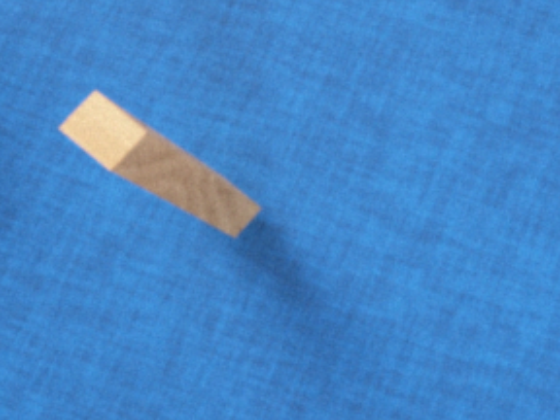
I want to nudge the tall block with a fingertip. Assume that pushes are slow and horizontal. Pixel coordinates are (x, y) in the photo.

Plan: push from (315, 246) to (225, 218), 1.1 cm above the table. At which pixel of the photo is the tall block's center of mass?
(174, 173)

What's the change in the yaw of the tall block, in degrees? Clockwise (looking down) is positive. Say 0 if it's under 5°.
17
